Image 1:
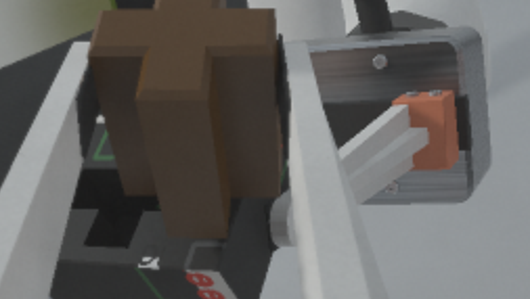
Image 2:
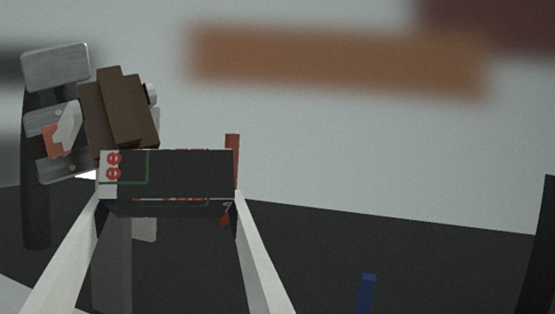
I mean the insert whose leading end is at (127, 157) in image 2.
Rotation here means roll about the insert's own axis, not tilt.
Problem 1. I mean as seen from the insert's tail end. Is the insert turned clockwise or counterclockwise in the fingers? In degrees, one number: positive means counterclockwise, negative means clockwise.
-4
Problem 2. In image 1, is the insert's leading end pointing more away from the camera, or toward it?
away
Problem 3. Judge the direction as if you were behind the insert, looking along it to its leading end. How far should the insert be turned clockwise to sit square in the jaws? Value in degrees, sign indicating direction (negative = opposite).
-4
